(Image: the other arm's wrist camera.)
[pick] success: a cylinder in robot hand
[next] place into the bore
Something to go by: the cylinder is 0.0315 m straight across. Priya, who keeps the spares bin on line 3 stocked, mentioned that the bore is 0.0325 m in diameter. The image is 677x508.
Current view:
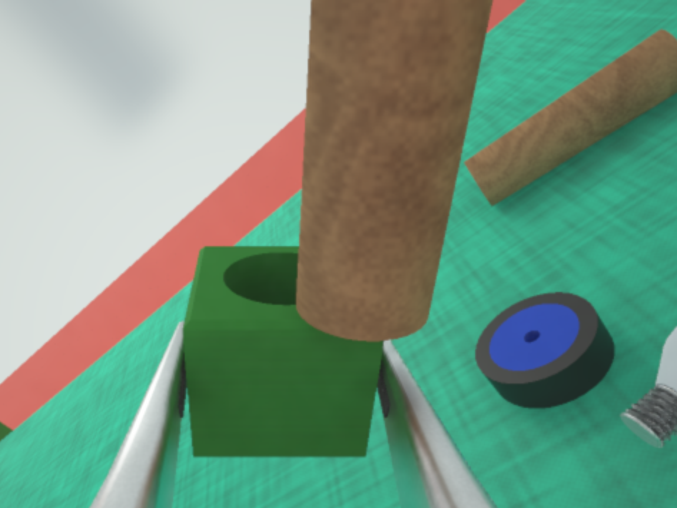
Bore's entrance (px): (283, 276)
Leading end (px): (361, 306)
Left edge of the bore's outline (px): (224, 272)
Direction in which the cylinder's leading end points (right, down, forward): [0.00, 0.84, 0.54]
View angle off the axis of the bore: 65 degrees
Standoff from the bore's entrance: 0.2 mm
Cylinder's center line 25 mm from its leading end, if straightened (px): (373, 204)
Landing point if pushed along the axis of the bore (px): (361, 306)
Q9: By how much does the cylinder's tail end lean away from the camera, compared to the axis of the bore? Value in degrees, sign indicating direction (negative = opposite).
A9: 0
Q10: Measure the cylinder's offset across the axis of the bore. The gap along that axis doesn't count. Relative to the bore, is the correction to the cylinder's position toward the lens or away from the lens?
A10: Away from the lens
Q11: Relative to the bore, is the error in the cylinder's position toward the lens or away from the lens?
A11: Toward the lens
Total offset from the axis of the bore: 24.7 mm
